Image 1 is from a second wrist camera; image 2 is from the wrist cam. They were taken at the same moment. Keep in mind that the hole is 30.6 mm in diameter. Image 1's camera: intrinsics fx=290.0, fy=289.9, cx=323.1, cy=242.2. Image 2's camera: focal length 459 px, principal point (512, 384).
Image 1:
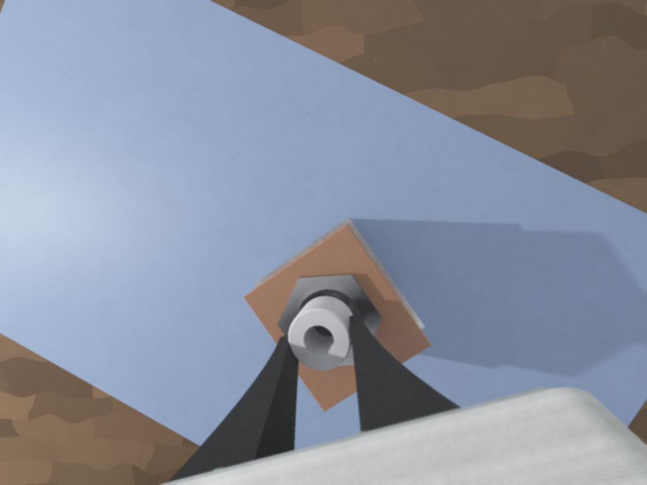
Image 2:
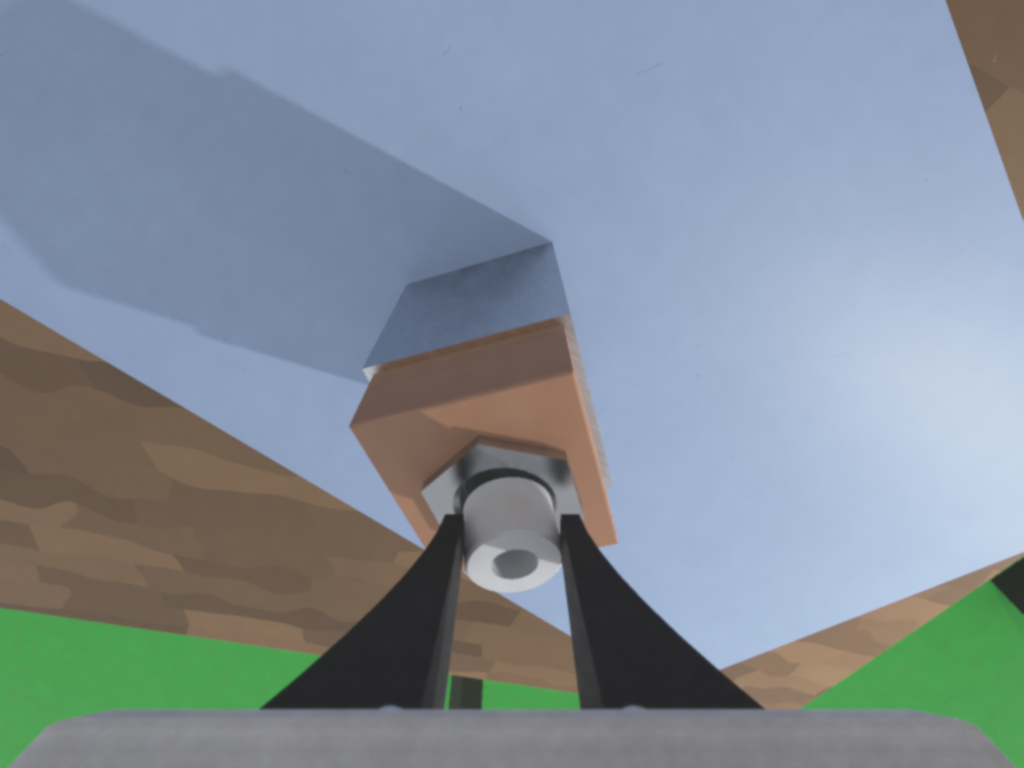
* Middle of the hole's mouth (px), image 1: (328, 321)
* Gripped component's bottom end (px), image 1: (326, 323)
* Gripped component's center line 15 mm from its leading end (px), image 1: (321, 335)
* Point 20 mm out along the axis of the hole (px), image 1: (325, 336)
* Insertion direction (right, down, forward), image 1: [0.09, -0.07, 0.99]
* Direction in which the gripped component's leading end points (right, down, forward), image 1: [0.18, -0.10, 0.98]
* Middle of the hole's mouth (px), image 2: (504, 505)
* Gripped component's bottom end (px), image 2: (508, 509)
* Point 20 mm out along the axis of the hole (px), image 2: (503, 557)
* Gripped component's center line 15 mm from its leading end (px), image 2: (512, 547)
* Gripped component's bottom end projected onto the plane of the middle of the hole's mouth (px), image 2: (508, 505)
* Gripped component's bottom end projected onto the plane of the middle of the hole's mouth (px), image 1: (326, 322)

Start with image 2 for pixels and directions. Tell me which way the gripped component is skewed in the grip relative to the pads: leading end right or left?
Left

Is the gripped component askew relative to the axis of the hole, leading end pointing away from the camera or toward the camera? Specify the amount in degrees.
0°

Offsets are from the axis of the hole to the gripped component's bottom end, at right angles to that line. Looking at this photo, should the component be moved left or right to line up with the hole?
It should be moved left.
